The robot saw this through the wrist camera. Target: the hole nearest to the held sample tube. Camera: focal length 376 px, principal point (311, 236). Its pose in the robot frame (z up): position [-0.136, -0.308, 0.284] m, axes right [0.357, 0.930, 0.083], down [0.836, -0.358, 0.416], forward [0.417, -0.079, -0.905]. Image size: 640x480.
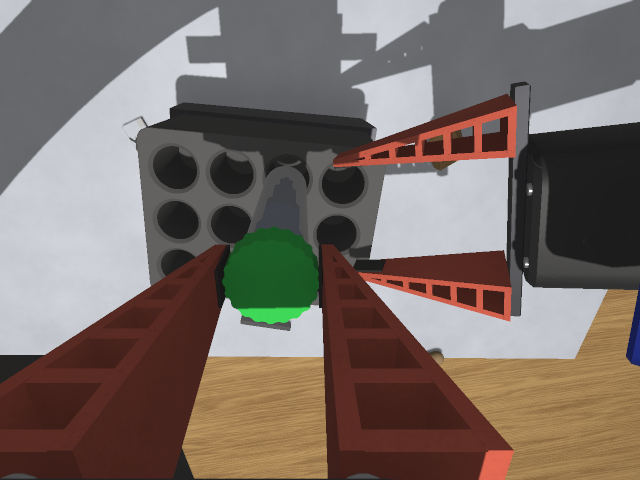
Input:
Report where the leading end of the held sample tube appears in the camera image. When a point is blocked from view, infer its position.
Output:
(285, 186)
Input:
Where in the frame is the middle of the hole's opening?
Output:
(287, 179)
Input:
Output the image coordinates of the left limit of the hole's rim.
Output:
(266, 174)
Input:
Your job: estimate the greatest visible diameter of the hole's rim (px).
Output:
44
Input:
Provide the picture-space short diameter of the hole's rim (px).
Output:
42
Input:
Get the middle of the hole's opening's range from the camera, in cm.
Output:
21.5 cm
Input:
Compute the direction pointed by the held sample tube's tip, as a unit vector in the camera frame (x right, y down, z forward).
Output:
[-0.02, -0.40, 0.92]
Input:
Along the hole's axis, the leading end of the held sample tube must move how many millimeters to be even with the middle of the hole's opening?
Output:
6.4 mm
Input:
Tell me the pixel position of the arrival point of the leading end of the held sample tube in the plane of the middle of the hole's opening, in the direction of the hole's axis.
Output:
(286, 182)
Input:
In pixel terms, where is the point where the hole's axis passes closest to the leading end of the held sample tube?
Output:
(286, 182)
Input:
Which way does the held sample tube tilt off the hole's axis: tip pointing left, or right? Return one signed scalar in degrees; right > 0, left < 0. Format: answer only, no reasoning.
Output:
-1
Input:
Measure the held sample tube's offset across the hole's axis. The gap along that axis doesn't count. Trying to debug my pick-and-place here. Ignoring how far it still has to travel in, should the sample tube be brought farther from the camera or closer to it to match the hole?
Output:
Closer
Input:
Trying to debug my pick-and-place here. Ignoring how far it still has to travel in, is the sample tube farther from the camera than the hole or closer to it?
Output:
Farther
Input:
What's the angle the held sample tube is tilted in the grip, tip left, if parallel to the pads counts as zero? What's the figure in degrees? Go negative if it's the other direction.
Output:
1
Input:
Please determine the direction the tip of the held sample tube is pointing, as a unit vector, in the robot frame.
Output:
[0.04, 0.05, -1.00]
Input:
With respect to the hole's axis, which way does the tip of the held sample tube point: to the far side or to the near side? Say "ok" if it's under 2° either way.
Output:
ok
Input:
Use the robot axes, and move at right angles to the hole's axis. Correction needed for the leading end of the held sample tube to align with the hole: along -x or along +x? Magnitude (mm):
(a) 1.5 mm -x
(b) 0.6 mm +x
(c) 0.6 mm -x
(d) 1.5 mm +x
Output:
a
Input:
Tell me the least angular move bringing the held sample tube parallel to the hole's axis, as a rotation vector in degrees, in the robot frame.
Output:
[2, 0, 0]
